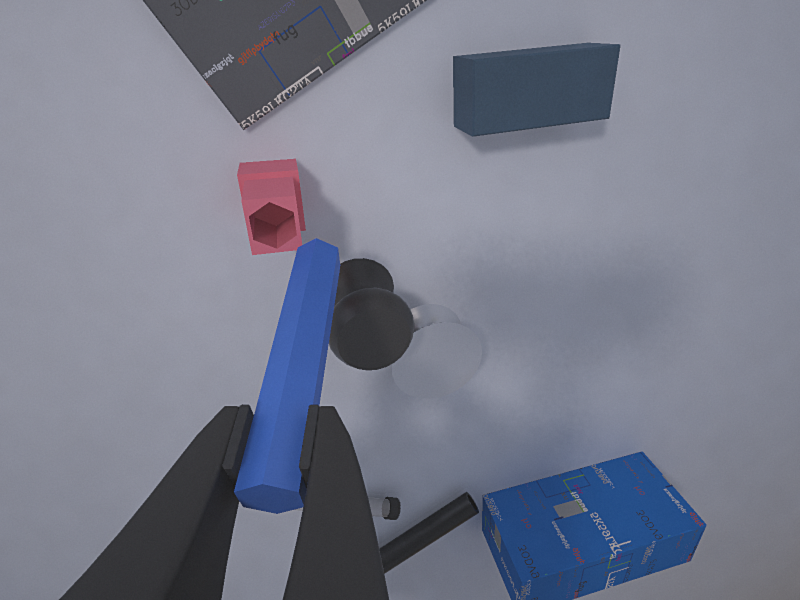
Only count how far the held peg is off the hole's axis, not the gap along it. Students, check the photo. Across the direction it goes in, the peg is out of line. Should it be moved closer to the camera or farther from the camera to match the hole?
Closer
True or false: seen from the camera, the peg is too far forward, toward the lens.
False
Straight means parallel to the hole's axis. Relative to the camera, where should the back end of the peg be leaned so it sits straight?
Toward the camera
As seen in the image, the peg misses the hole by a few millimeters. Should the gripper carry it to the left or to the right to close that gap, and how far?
To the left, 12.6 mm
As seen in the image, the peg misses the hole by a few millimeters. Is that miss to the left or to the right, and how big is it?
To the right, 12.6 mm
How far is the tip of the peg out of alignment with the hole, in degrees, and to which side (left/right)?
13 degrees, right
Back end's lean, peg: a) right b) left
b
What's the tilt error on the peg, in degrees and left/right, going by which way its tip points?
13° right
